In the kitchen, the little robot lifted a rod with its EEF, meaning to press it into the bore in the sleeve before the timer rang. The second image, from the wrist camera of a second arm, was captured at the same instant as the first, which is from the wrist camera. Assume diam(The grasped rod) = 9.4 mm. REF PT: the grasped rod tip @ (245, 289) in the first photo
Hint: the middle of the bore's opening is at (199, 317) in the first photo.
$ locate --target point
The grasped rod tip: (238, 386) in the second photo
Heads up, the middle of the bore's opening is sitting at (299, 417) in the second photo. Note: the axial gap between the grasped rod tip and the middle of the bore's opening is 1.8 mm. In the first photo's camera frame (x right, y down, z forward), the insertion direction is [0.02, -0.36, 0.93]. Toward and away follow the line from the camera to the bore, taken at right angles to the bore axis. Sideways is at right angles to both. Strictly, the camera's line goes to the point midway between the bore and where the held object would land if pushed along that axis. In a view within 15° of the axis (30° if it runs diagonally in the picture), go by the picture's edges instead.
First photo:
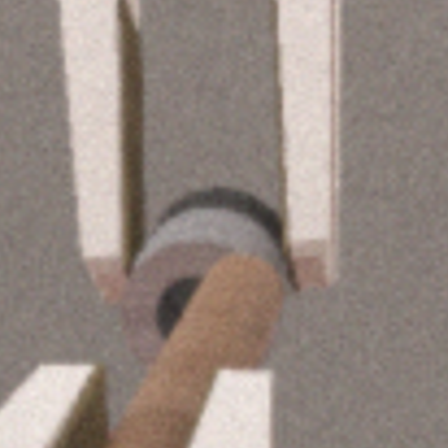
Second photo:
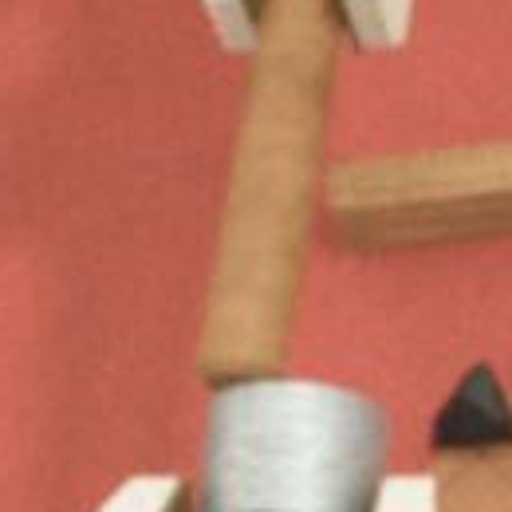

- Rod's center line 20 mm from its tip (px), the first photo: (213, 351)
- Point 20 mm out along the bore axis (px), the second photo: (314, 248)
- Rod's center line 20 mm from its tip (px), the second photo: (268, 217)
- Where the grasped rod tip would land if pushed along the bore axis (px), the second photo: (236, 402)
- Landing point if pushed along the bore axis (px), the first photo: (246, 284)
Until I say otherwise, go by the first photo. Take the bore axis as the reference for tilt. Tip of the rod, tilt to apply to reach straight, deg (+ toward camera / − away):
-1.9°
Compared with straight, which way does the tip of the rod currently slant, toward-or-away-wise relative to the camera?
Toward the camera
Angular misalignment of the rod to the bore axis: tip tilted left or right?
Right
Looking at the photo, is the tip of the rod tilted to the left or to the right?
To the right.
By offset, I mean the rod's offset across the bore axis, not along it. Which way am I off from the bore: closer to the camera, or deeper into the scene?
Closer to the camera.
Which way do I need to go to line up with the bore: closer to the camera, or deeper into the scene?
Deeper into the scene.
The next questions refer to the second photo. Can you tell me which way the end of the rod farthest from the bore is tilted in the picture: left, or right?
Right
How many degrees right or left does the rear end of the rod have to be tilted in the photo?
3.7° left.
